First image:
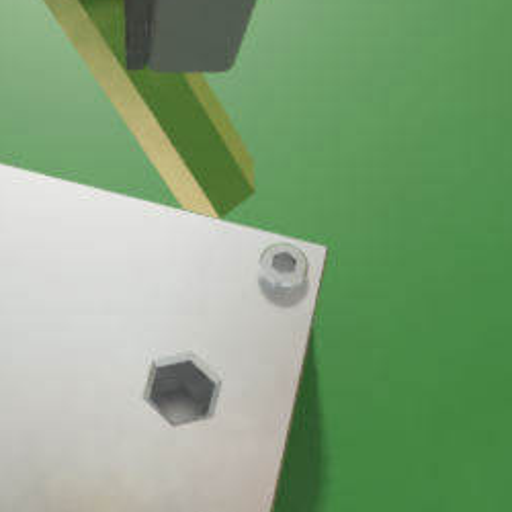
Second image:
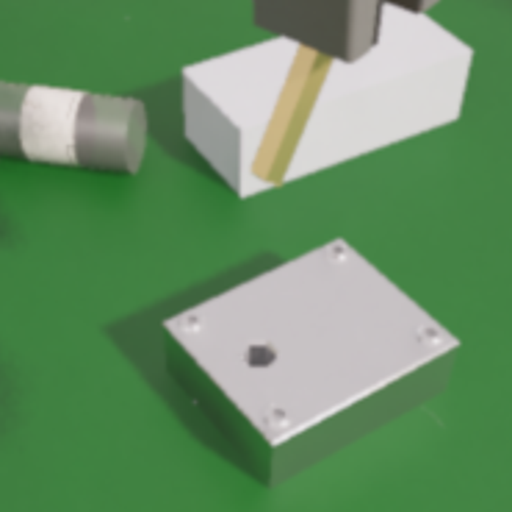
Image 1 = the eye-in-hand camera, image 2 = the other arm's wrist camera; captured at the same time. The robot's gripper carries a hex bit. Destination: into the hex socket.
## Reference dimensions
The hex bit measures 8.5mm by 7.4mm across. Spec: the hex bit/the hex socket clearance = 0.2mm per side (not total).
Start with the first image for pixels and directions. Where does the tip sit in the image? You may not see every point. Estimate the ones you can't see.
[220, 186]
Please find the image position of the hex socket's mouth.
[182, 388]
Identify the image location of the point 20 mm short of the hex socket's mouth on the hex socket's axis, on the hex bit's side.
[194, 324]
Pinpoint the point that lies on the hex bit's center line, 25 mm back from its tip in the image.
[122, 32]
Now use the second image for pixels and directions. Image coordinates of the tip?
[265, 176]
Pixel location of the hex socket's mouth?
[259, 353]
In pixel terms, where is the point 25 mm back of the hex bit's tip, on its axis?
[314, 57]
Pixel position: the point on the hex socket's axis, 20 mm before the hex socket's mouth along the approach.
[261, 295]
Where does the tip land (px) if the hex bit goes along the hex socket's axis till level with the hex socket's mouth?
[258, 354]
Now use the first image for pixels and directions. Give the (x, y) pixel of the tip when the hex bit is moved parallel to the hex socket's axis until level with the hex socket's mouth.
[183, 388]
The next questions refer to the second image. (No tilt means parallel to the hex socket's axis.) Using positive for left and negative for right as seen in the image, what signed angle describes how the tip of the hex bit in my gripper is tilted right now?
20.0°
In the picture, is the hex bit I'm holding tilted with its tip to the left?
Yes
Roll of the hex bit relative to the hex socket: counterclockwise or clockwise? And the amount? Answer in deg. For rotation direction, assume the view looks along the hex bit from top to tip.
Counterclockwise, 16.1°
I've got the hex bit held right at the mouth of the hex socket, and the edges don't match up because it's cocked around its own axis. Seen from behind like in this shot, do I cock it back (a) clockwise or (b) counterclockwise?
a
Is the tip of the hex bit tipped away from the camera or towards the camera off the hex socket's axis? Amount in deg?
Towards, 16.4°
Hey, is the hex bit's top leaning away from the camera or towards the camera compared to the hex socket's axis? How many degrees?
Away, 16.4°
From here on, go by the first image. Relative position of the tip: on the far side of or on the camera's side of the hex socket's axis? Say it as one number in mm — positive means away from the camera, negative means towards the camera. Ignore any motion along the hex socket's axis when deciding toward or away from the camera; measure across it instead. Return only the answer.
0.0
